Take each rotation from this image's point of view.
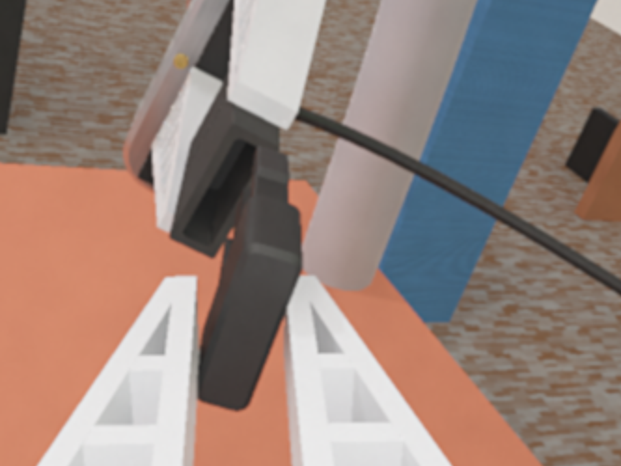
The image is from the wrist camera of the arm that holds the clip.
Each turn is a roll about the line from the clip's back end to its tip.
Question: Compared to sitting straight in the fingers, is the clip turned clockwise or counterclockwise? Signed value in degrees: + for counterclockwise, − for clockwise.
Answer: -17.9
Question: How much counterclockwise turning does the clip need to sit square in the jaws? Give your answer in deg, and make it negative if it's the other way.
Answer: +17.9
